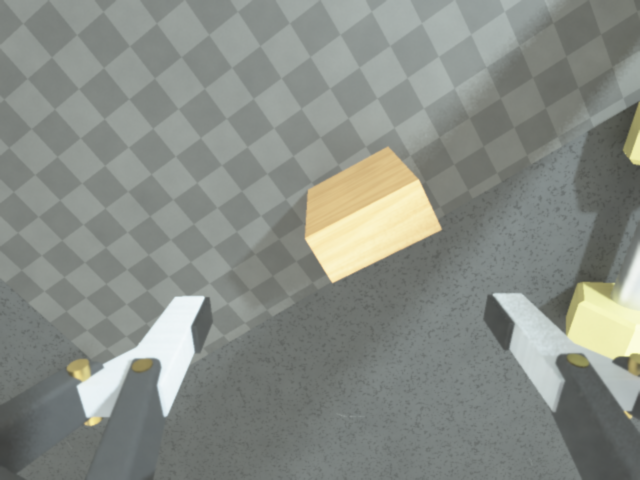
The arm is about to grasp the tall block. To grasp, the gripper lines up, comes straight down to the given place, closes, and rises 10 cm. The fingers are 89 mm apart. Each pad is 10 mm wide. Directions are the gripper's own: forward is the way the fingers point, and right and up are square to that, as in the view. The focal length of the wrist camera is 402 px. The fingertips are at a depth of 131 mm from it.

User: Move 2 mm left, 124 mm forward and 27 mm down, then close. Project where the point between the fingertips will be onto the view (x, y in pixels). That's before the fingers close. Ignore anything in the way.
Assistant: [330, 237]

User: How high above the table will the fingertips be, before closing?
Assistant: 45 mm

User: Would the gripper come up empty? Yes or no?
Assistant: Yes

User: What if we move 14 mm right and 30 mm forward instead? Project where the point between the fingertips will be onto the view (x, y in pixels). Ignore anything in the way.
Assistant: [377, 266]

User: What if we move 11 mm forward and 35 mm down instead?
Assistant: [344, 368]
